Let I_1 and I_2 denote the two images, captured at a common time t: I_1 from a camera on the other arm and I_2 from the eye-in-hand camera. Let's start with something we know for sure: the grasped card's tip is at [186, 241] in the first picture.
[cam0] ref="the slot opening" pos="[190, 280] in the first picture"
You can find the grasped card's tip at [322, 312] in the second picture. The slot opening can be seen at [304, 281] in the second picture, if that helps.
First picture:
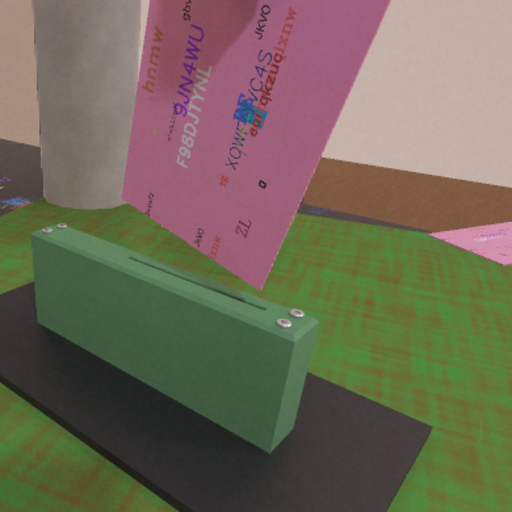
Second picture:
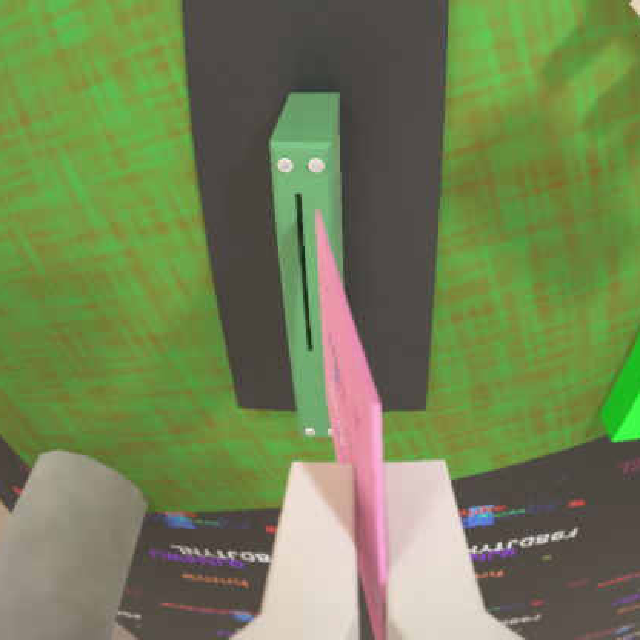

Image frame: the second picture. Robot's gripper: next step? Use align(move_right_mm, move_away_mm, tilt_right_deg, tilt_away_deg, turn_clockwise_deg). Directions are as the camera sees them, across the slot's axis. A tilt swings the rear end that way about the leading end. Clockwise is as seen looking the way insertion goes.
align(-5.8, 2.3, -6, 17, 0)
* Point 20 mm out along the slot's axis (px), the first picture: [195, 220]
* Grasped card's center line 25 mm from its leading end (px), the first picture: [206, 166]
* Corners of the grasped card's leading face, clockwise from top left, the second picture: [315, 215], [319, 215], [329, 397], [326, 398]
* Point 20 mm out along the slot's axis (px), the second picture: [297, 328]
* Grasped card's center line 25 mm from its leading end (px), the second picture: [331, 358]
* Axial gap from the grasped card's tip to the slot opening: 15.3 mm
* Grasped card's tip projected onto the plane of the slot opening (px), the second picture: [325, 277]
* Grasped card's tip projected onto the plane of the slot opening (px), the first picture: [182, 287]
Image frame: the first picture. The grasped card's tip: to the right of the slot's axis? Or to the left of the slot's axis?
Left
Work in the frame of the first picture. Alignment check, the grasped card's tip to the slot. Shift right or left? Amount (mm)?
2.3 mm right
